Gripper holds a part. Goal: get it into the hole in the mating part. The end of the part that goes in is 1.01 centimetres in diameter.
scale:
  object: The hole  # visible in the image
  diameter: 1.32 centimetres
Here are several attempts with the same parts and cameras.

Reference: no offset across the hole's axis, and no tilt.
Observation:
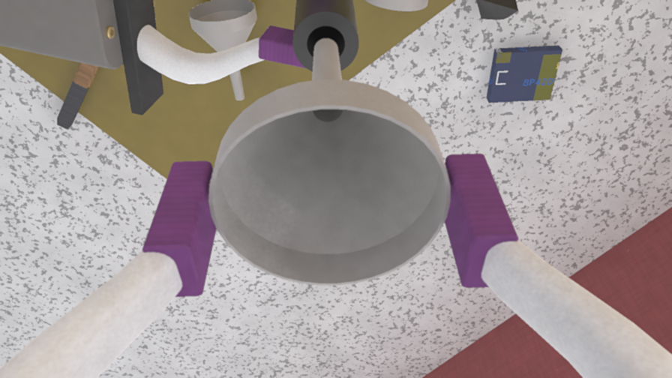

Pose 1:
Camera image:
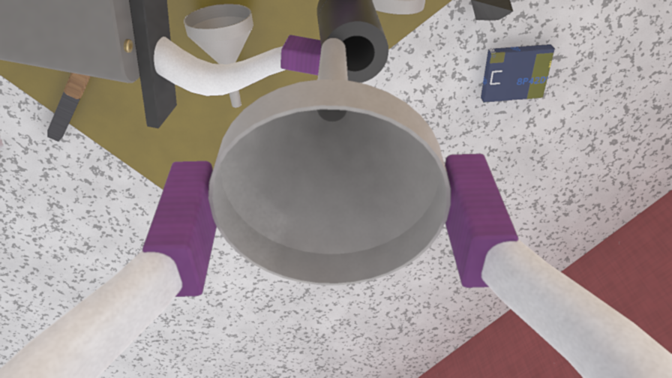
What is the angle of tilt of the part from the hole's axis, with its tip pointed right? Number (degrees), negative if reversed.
5

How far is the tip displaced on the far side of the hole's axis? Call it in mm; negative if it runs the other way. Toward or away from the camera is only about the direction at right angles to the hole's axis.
-3.7
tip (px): (333, 49)
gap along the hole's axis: 0.5 mm

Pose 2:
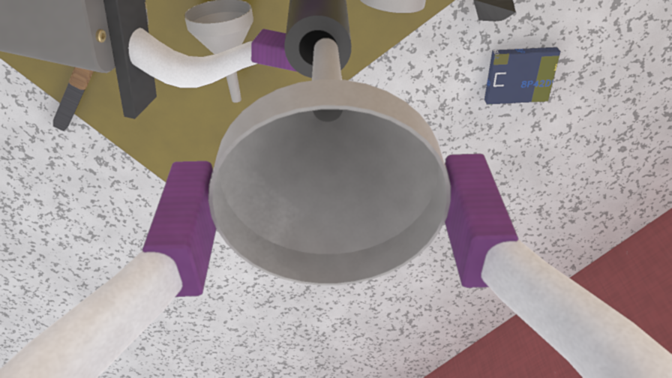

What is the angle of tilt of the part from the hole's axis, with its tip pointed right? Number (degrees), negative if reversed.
0

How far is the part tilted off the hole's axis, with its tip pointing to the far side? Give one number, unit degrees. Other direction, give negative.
0

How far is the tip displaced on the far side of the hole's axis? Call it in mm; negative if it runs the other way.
-0.2
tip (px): (326, 49)
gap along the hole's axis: 1.5 mm

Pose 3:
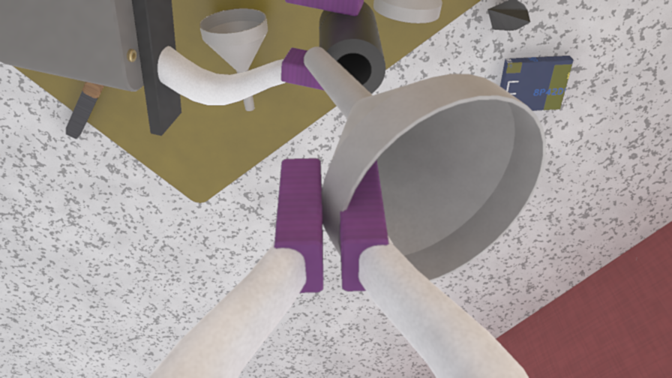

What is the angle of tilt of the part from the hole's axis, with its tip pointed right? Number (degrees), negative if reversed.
-22

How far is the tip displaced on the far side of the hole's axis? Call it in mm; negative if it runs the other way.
-6.1
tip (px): (315, 58)
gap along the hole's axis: 1.6 mm

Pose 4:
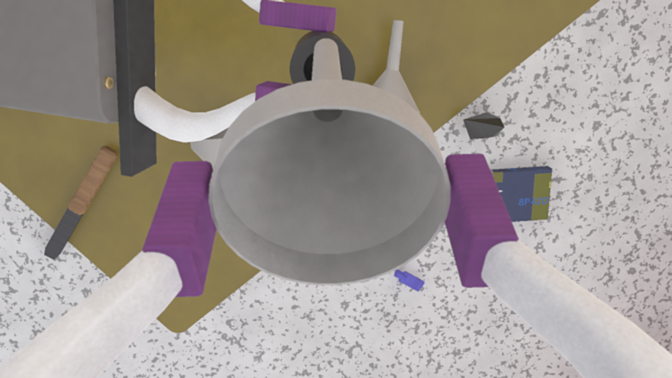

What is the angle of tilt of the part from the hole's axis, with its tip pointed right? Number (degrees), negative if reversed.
1

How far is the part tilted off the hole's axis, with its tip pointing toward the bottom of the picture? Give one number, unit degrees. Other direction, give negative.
-20

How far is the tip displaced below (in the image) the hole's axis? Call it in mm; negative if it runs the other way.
-6.9
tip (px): (326, 49)

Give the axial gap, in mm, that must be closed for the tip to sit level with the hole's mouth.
Hard to tell when looking along the axis: roughly 0 to 10 mm. A look from the side would help.

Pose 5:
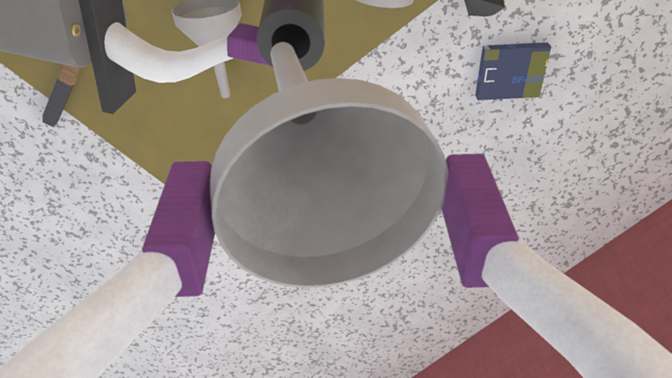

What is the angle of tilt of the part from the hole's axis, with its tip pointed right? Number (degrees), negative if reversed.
-11

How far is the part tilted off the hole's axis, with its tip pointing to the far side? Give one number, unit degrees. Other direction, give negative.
3

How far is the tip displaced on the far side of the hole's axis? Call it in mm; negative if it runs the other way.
3.0
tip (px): (282, 53)
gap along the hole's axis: 3.0 mm

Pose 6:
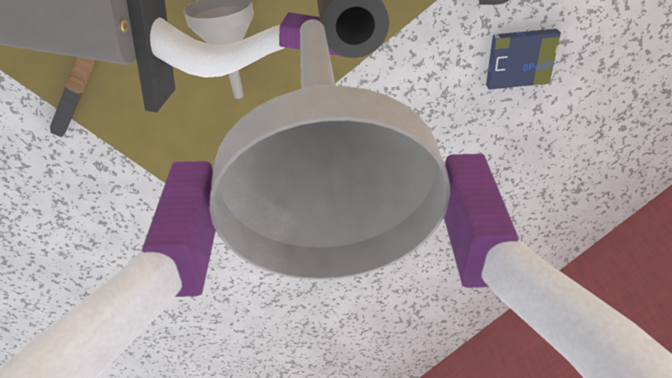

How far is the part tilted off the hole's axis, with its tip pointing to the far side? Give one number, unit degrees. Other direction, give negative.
-6
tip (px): (312, 31)
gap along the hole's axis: 1.7 mm
